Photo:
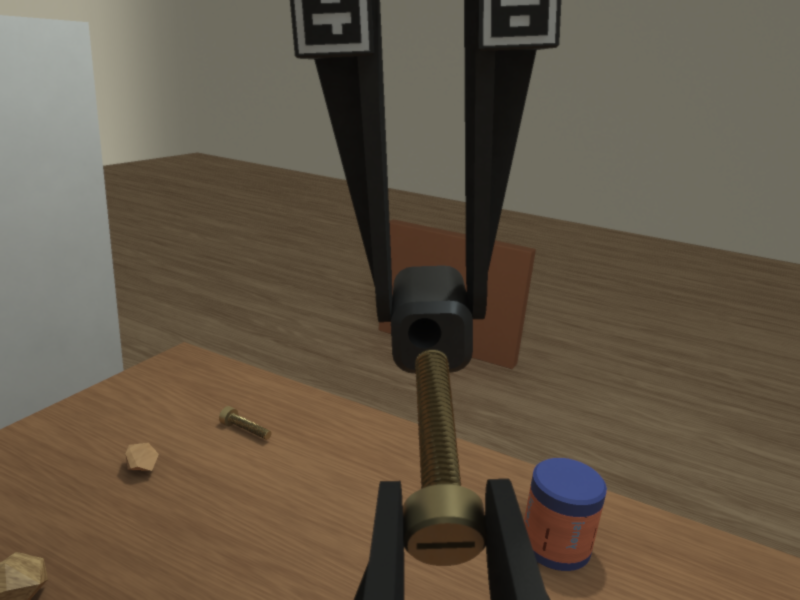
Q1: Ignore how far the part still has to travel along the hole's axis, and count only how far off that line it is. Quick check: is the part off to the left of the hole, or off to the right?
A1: It's off to the right.
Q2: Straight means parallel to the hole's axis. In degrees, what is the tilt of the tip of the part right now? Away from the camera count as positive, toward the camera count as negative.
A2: -15.6°
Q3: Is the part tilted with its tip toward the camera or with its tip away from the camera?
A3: It's tilted 15.6° with its tip toward the camera.
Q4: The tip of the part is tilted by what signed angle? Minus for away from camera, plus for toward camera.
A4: +15.6°
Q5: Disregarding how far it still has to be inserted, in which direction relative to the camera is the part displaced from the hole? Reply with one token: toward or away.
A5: away
